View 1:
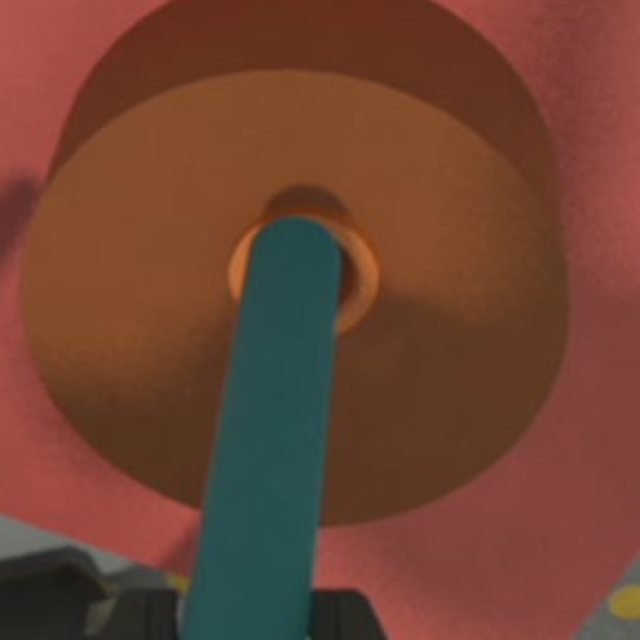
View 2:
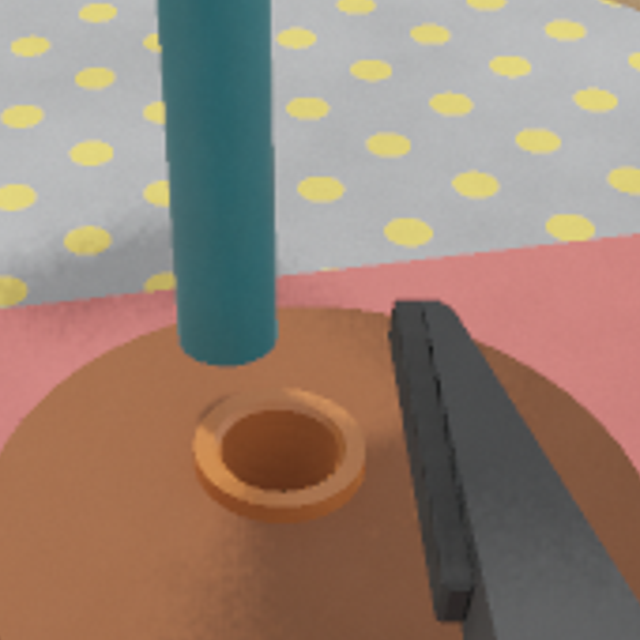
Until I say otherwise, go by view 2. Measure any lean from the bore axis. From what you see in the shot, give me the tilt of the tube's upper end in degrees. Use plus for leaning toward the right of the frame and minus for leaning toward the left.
-2.1°

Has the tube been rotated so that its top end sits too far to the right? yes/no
no

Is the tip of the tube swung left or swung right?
It's swung right.

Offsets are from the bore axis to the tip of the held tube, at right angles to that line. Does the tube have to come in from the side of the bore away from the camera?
Yes

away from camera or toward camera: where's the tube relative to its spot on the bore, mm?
away from camera, 7 mm

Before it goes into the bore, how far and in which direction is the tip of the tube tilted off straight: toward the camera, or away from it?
3.2° toward the camera

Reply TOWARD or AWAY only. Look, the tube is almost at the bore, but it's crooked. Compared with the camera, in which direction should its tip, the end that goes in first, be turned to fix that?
AWAY

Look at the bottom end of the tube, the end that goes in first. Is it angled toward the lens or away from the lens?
toward

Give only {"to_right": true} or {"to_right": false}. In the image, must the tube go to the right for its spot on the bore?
{"to_right": true}

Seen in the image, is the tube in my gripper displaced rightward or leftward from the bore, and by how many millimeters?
Leftward, 6 mm
